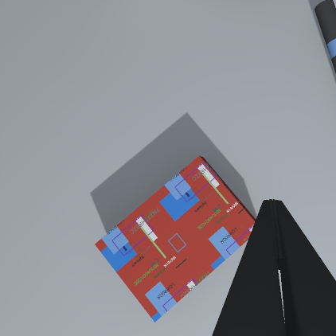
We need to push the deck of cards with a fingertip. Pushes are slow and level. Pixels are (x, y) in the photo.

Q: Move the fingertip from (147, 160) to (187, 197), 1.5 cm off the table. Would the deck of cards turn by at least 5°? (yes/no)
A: yes
